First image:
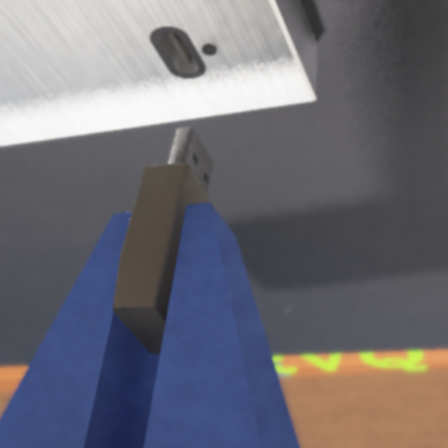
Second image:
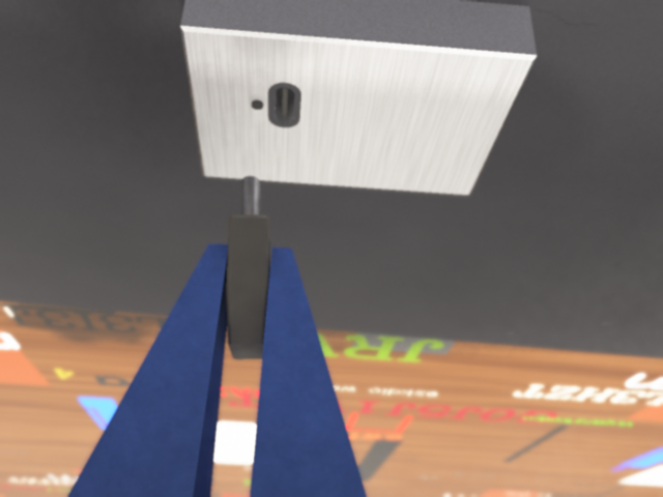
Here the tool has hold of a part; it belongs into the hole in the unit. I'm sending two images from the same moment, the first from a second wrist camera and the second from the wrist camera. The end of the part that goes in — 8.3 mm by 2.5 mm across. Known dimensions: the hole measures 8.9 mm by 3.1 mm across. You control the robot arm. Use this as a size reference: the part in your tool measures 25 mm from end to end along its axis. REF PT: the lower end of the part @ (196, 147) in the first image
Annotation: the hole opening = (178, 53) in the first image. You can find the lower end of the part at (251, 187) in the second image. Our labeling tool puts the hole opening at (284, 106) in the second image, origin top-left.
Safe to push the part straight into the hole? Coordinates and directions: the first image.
No. Swing the part's back end 7° right and 6° farther from the camera, pivoting on its tip. Move the part 3.4 mm left and 2.1 mm farther from the camera. Then slide it straight in.
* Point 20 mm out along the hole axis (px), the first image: (164, 184)
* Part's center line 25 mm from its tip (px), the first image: (152, 330)
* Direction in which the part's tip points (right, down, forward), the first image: [0.13, -0.81, 0.57]
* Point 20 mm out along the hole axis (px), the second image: (275, 211)
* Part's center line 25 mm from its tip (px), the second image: (248, 350)
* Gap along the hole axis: 15.7 mm
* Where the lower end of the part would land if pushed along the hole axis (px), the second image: (259, 106)
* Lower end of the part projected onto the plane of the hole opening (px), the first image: (205, 46)
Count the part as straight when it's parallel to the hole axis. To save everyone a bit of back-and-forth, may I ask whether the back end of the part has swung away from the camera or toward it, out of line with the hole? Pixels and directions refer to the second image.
Away
